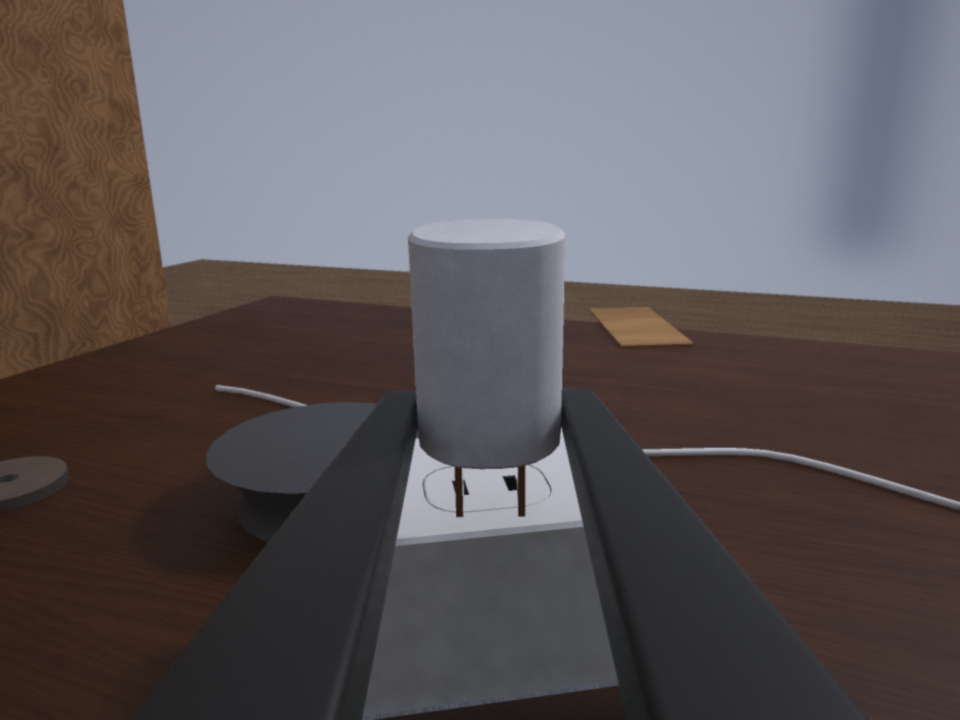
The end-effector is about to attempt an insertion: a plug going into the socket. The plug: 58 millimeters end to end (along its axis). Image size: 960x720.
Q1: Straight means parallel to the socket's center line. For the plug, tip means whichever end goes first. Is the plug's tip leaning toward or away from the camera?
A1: It's leaning away from the camera.

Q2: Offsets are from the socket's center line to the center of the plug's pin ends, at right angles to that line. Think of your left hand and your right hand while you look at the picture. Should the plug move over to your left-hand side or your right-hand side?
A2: It should move over to the left-hand side.

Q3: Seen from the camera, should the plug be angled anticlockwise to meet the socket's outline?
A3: Yes

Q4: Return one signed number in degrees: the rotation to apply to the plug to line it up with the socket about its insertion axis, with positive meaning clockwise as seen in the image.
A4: -10

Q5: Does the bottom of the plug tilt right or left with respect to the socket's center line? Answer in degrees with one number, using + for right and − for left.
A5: 0

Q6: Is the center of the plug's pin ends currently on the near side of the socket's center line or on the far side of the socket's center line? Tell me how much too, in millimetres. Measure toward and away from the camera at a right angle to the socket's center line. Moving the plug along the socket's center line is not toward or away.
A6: near side, 24 mm
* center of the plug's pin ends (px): (490, 510)
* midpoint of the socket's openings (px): (486, 485)
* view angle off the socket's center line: 63°
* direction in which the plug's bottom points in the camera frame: [0.02, 0.94, 0.34]

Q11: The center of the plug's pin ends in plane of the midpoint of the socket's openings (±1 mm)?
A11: no
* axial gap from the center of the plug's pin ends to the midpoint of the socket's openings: 6 mm
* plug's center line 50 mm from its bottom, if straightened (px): (487, 272)
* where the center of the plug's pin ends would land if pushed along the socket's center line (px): (490, 536)
